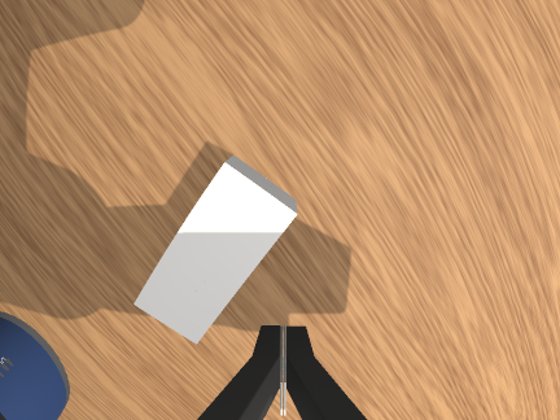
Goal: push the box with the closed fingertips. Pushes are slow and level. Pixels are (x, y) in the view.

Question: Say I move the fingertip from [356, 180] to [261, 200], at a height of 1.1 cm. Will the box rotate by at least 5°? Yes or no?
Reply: Yes
